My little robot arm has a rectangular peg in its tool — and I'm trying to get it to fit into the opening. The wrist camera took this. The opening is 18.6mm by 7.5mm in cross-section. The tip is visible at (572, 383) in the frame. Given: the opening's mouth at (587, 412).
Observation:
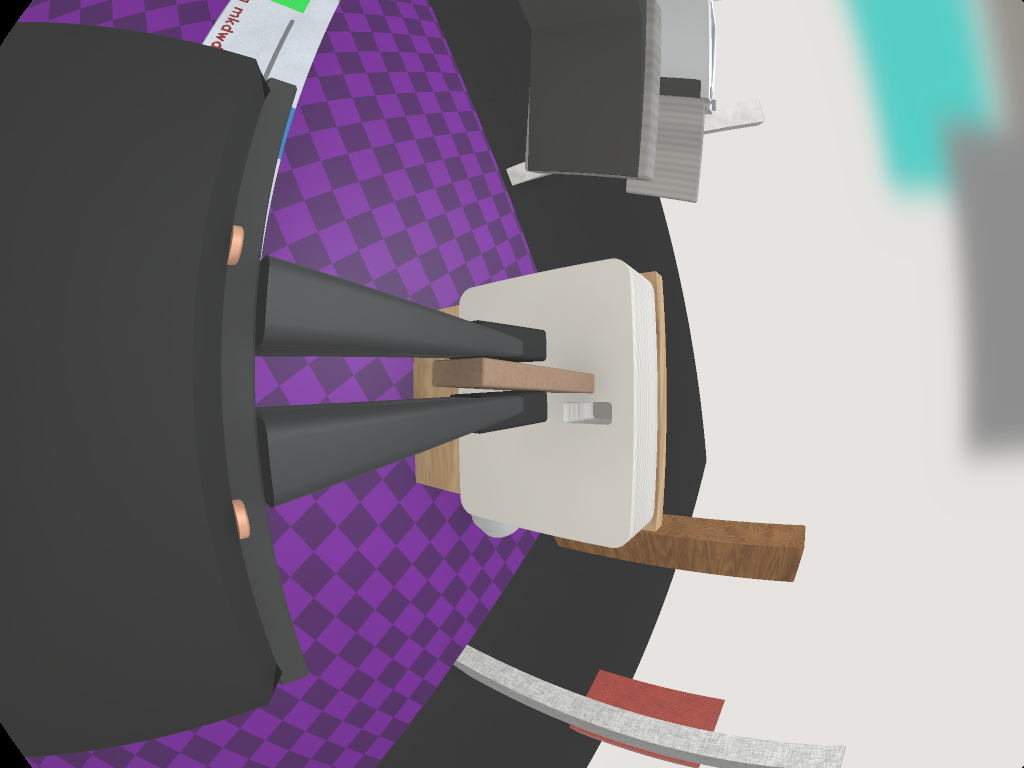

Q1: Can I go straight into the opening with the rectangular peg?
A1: Not yet. Tilt the rectangular peg's tail end 2° toward the bottom of the picture, pivoting on its tip. Move the rectangular peg 10.3 mm toward the bottom of the picture and 4.6 mm to the near side. Then slide it straight in.

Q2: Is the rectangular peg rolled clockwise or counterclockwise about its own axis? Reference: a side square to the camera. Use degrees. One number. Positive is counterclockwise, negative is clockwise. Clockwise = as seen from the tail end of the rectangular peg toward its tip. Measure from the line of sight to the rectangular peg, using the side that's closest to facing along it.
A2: 5

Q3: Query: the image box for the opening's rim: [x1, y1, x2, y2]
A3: [563, 401, 611, 424]

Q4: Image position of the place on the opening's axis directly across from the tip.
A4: (585, 413)

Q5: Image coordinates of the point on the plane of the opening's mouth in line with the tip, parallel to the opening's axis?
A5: (574, 383)
